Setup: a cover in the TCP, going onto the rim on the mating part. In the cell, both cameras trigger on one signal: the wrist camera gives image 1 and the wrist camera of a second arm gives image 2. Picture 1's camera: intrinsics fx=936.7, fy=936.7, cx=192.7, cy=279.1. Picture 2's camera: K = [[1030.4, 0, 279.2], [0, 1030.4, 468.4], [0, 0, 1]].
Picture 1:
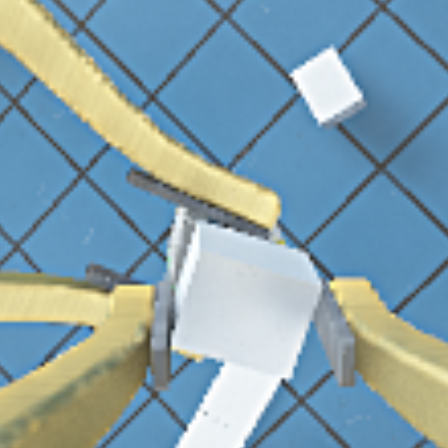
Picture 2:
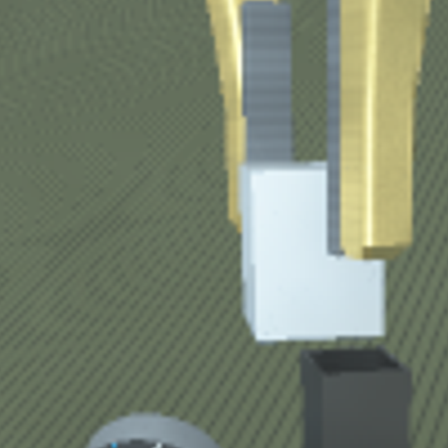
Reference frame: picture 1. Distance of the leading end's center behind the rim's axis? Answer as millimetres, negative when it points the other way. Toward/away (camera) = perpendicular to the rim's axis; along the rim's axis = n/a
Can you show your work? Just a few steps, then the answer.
Picture 1: leading end at (238, 278), rim at (228, 302)
Picture 2: leading end at (309, 325), rim at (353, 359)
Let g be the gap along the axis, d the offset away from picture 1's camera, and s the offset to the right in picture 1
s ≈ 2.6 mm
In picture 1 it looks -4.1 mm out along the axis: 0.31 g + 0.95 d - 0.02 s = -4.1
In picture 2 it looks 5.0 mm out along the axis: 0.97 g + 0.13 d + 0.18 s = 5.0
Solving: g = 5.5 mm, d = -6.1 mm
Answer: -6.1
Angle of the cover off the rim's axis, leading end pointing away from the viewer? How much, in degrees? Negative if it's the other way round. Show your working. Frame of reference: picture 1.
If it were straight, the cover would be seen about 17° from end-on
It's seen about 17° from end-on
Its back end leans 17 - 17 = 0°
Answer: 0
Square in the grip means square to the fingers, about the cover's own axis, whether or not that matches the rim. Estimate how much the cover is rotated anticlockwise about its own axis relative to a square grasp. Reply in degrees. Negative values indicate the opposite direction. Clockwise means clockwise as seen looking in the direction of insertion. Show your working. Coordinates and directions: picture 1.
Across its leading end, its midline runs from (184, 262) to (291, 294)
Square in the fingers, that would run from (182, 280) to (294, 277)
So it's rolled about 18° clockwise
Answer: -18
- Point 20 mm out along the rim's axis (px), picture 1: (233, 337)
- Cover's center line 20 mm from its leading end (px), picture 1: (244, 312)
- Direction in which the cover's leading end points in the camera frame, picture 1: [-0.01, -0.28, 0.96]
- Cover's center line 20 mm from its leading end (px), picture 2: (307, 182)
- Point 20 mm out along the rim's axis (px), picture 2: (353, 221)
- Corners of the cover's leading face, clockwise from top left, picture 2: (244, 314), (354, 309), (382, 337), (256, 342)
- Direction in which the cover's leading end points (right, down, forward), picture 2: [0.02, 0.95, 0.33]
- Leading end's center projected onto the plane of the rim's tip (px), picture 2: (309, 362)
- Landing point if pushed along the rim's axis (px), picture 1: (237, 270)
